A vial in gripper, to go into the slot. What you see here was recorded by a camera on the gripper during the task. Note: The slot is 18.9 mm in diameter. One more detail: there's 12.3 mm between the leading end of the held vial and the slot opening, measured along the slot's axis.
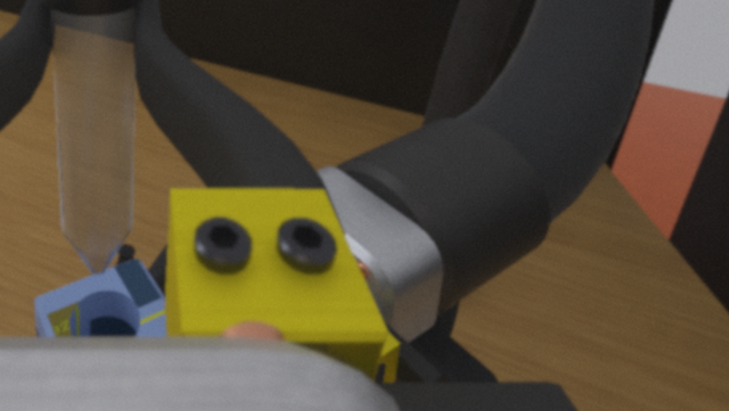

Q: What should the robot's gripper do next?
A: Tilt the vial's tail end 5.5° farther from the camera, pivoting on its tip. Move the vial 1.6 mm right and 5.2 mm closer to the camera. Then guide it straight in.
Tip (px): [98, 267]
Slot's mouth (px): [105, 319]
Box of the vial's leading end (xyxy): [89, 260, 106, 275]
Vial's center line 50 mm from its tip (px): [95, 112]
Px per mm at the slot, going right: 3.7
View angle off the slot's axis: 41.4°
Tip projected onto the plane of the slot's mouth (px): [98, 303]
